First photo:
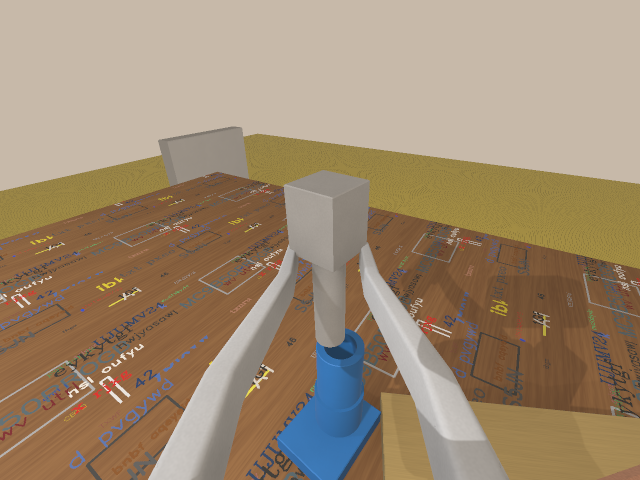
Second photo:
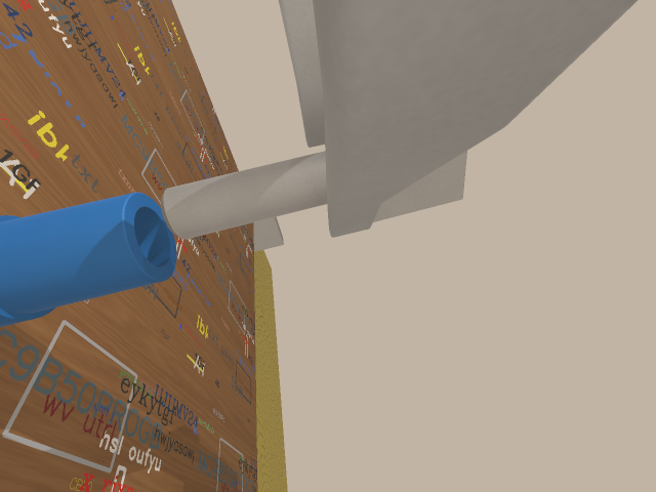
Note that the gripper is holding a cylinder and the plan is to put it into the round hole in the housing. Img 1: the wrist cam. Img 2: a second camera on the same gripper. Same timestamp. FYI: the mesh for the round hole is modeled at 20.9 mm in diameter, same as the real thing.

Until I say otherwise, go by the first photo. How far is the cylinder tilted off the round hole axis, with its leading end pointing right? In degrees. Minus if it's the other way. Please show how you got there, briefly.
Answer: Leading end at (330,337)
50 mm back along its center line: (329,271)
If it were straight, that would be at (330,271)
The difference has a component of 1.5 px left
At about 1.85 px/mm, that's 1.5 / 1.85 = 0.8 mm
Its back end leans asin(0.8 / 50) = 1° that way, so its leading end points right
Answer: 1
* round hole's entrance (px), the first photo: (340,345)
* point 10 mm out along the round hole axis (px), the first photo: (340,334)
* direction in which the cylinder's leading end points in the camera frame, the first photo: [0.02, 0.88, 0.48]
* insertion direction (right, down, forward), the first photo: [0.00, 0.88, 0.48]
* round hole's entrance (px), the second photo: (153,236)
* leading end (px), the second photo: (172,215)
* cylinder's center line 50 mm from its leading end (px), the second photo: (313,180)
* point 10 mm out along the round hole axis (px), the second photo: (183,229)
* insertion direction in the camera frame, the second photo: [-0.97, 0.24, -0.07]
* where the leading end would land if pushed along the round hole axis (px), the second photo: (152,219)
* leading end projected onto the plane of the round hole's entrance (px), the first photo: (330,345)
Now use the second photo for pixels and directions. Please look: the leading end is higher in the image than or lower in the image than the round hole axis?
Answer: higher
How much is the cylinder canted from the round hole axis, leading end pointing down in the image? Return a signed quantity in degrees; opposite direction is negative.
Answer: 1
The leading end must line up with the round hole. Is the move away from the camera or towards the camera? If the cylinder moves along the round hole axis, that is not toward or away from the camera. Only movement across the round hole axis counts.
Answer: towards
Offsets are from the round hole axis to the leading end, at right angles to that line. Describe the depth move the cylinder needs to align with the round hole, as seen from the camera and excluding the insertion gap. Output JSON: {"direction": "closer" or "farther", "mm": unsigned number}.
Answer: {"direction": "closer", "mm": 3.0}
